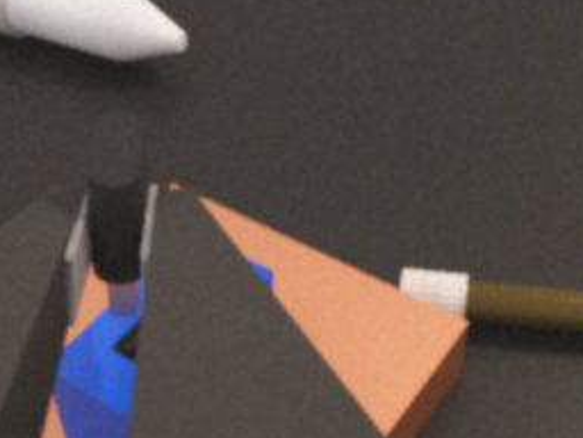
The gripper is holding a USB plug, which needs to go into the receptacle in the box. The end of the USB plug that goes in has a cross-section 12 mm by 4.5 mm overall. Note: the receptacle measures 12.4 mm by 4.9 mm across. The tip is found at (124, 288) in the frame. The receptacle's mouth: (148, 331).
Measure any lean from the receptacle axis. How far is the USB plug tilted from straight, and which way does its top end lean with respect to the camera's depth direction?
4 degrees, top end toward the camera

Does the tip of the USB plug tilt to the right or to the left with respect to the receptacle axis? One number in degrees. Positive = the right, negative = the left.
-4

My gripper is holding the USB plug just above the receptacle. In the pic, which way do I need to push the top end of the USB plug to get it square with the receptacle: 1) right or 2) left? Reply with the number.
2

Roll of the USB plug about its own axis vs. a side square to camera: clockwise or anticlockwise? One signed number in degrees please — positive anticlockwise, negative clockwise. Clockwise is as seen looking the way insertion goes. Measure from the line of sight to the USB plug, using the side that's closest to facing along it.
-5

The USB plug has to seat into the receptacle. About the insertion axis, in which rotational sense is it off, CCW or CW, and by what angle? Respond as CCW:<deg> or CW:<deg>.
CCW:37

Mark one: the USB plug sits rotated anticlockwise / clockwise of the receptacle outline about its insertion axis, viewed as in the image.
anticlockwise

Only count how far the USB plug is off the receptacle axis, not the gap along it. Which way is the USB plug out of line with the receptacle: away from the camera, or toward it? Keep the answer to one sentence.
It is out of line away from the camera.
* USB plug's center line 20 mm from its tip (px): (119, 204)
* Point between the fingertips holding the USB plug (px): (122, 214)
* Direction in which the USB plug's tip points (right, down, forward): [0.00, 0.72, 0.69]
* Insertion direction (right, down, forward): [0.08, 0.76, 0.65]
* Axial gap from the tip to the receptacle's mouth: 10.0 mm
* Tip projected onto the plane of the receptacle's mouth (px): (131, 327)
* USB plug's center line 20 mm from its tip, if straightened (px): (109, 199)
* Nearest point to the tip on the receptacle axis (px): (141, 292)
